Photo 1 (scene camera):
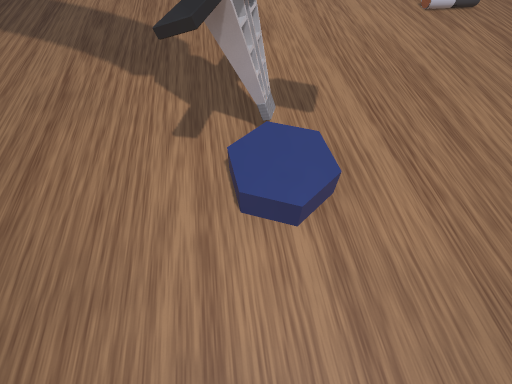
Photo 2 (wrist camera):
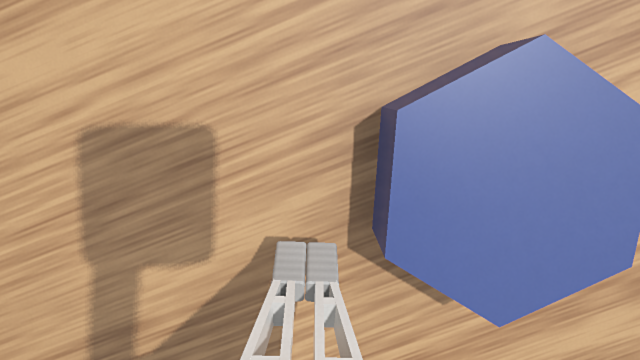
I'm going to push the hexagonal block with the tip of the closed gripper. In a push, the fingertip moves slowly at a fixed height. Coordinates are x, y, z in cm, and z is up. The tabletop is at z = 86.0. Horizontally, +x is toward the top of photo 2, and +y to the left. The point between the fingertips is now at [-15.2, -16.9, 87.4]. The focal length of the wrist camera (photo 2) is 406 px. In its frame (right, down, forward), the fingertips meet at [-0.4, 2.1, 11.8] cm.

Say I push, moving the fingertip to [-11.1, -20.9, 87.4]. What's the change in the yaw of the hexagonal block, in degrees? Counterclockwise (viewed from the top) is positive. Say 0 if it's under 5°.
-24

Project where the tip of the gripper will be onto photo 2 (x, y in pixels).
[451, 106]

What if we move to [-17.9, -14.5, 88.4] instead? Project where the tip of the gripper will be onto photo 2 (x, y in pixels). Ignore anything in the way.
[218, 356]
